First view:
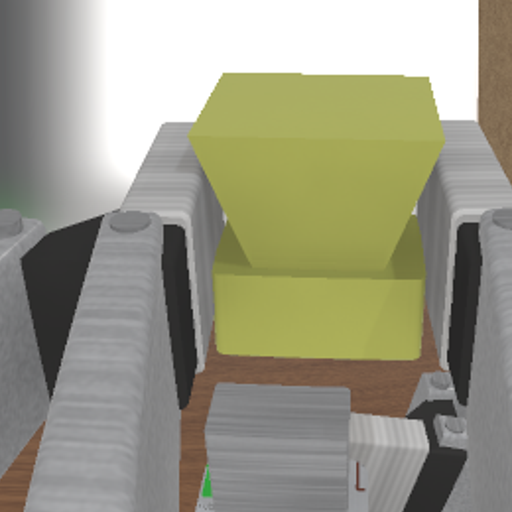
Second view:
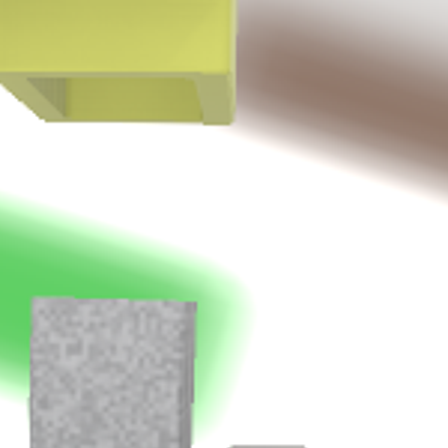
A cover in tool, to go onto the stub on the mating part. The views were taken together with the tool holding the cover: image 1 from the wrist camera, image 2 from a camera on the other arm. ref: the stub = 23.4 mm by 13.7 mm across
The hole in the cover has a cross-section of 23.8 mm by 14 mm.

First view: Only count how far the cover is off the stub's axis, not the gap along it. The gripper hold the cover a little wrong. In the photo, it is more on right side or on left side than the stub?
Right side
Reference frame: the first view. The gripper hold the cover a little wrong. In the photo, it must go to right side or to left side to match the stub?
Left side
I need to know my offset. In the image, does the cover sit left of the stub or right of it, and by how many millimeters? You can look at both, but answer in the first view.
Right of it, 7.0 mm
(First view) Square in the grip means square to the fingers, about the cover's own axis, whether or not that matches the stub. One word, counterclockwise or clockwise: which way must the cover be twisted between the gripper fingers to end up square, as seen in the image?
counterclockwise
